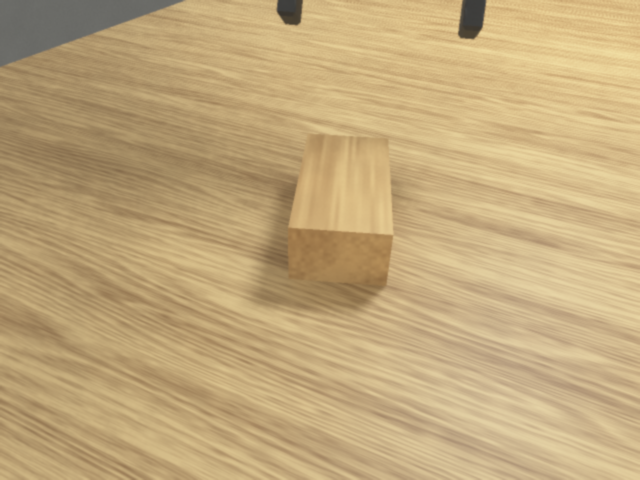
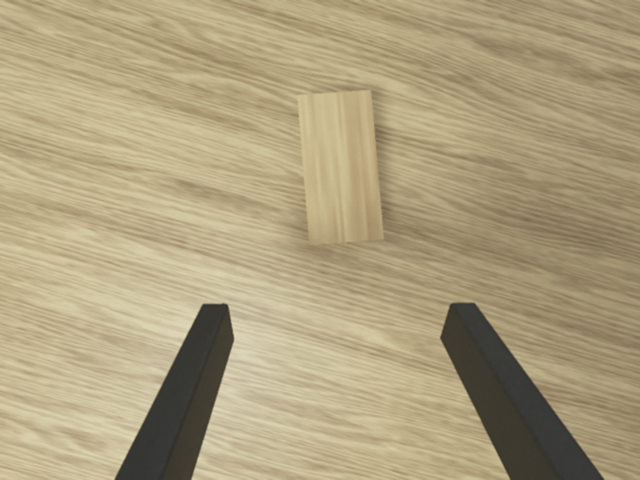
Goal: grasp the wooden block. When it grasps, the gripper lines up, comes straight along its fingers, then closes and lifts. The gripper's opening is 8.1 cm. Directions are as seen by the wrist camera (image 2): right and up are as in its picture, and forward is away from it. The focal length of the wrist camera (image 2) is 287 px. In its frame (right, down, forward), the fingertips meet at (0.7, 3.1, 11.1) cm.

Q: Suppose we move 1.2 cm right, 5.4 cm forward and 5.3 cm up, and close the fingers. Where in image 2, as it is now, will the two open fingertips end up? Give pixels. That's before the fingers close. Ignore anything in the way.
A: (282, 201) and (423, 201)

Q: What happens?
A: It's held firmly, and lifts cleanly.

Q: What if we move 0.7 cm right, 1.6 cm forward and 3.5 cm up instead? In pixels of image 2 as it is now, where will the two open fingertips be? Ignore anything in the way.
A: (259, 230) and (443, 231)

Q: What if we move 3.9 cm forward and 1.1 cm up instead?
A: (255, 277) and (411, 276)

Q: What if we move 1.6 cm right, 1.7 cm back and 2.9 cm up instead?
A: (266, 243) and (513, 243)
